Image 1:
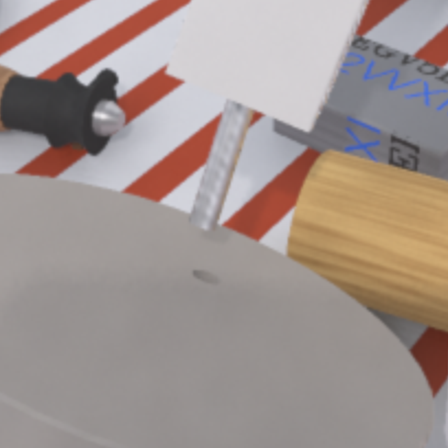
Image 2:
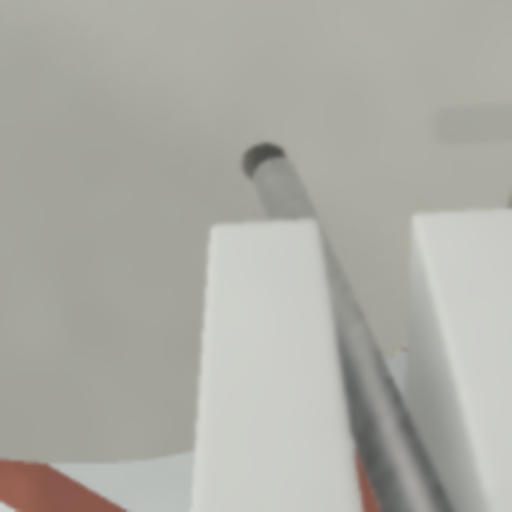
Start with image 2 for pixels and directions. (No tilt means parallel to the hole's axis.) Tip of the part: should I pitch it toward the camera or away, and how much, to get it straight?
Toward, 2°
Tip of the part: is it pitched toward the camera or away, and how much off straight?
Away, 2°
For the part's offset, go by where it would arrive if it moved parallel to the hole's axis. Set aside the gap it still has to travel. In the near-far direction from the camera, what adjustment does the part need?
Move it farther from the camera.
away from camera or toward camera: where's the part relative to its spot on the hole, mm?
toward camera, 3.3 mm
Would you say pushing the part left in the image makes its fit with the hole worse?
No
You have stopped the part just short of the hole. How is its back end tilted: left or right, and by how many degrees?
Right, 7°
